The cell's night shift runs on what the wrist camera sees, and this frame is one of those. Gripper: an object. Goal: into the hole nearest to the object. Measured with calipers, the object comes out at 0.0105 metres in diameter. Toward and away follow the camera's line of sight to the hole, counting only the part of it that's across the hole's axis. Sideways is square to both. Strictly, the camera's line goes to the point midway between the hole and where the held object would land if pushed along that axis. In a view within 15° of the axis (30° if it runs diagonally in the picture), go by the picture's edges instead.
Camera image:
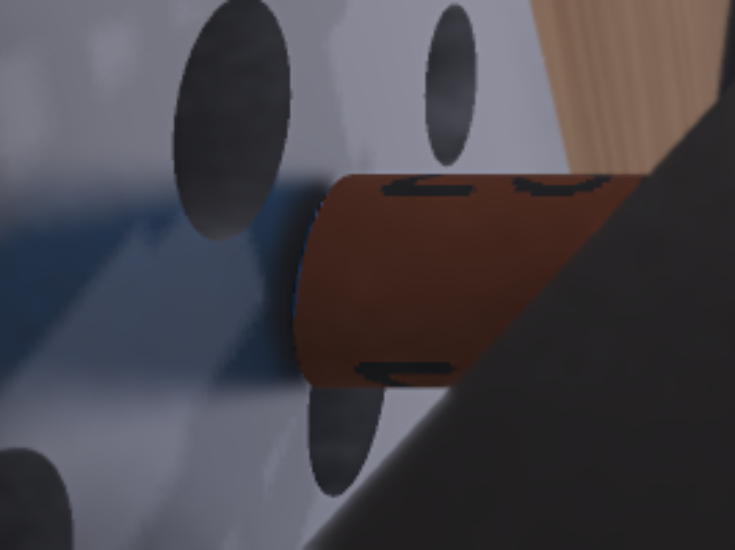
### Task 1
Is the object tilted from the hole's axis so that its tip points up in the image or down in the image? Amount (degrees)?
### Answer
2° up
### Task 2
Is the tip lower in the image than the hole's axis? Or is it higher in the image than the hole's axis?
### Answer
Higher
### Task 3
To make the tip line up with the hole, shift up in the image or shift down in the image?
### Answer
Down
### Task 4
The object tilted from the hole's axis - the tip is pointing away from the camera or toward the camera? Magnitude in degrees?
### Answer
1° toward
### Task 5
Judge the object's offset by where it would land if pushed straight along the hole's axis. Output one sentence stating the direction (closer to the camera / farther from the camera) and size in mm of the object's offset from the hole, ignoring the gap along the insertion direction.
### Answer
The object is 5 mm closer to the camera.
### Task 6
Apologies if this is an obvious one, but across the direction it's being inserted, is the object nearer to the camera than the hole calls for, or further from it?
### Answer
nearer
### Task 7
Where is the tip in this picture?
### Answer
(331, 278)
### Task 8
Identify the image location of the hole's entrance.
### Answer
(351, 381)
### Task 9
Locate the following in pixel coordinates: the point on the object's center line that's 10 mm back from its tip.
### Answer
(517, 277)
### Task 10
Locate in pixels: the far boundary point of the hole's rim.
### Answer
(386, 377)
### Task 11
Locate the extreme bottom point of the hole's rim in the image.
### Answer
(337, 496)
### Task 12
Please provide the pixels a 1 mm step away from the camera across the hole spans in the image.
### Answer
7.0
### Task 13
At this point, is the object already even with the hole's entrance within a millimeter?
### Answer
Yes
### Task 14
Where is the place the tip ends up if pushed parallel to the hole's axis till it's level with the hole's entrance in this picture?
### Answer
(325, 278)
